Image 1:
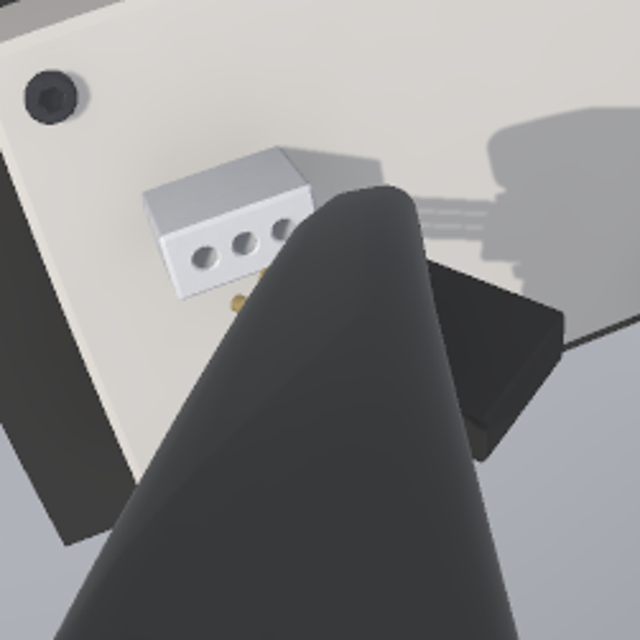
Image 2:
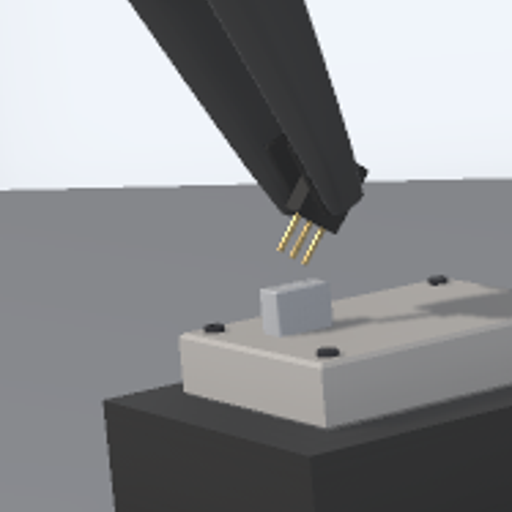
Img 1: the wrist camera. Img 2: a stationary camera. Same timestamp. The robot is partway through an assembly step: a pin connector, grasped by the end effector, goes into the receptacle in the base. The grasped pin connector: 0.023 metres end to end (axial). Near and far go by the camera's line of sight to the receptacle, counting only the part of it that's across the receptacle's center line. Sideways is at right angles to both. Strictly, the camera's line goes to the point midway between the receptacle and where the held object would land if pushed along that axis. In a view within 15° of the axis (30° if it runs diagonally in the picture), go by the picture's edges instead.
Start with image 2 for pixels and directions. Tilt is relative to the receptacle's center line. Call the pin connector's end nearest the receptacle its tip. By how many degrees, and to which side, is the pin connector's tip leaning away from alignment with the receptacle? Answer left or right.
32 degrees, left
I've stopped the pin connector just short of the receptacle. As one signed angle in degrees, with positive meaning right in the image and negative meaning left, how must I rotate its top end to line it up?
-32°
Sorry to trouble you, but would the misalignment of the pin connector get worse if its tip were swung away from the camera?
No
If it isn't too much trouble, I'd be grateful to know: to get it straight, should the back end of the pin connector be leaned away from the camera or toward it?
Toward
